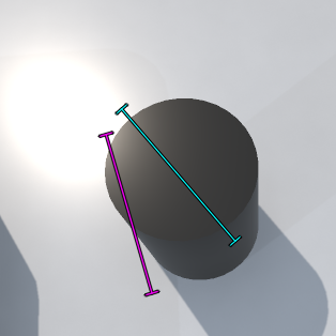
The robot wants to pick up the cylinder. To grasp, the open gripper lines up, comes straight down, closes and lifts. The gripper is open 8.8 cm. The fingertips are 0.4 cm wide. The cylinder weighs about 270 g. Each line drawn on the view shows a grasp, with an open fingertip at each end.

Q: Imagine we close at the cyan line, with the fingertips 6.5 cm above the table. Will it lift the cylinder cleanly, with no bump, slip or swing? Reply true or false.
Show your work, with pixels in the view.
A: Open fingertips: [121, 109] and [235, 241]
Way in: clear.
The fingers overlap it by 2.0 cm from their tips.
Width at the pads: 6.6 cm
Once gripped, the pads press on it head-on.
Weight: about 270 g
Center of mass: [192, 199], 0.1 cm horizontally from the middle of where it's gripped
The pads can hold that.
Answer: true
